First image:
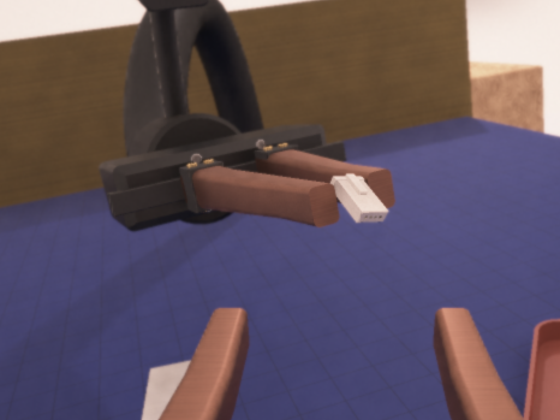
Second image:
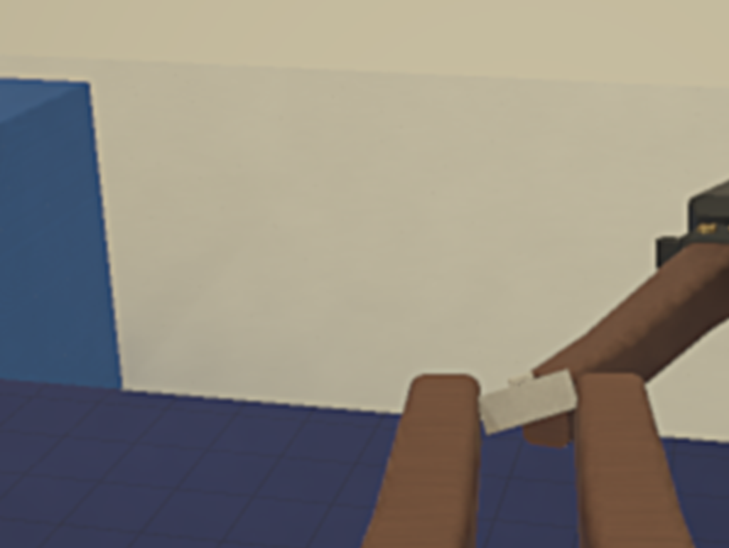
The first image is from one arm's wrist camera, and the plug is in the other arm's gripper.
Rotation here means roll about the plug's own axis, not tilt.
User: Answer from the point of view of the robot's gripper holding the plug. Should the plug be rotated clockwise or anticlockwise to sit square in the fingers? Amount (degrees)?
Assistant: clockwise, 17 degrees

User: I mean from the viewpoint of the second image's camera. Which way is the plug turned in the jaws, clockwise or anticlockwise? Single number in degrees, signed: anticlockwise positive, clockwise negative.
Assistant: 17

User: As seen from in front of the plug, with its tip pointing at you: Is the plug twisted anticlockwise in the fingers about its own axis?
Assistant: no
